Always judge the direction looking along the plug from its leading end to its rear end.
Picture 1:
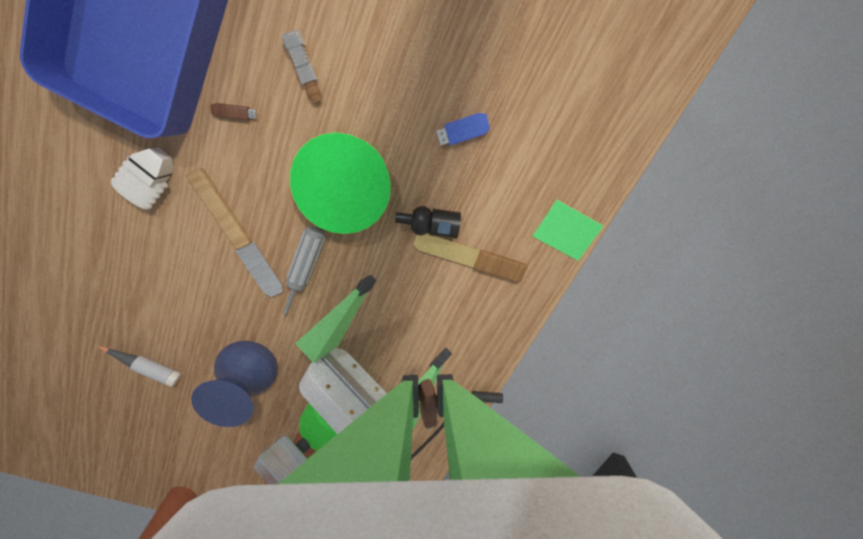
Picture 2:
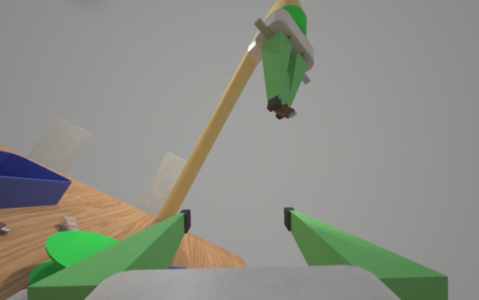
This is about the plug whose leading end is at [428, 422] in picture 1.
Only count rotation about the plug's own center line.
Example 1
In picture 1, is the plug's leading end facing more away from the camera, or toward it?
Away
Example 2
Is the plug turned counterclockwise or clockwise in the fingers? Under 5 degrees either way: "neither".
Clockwise
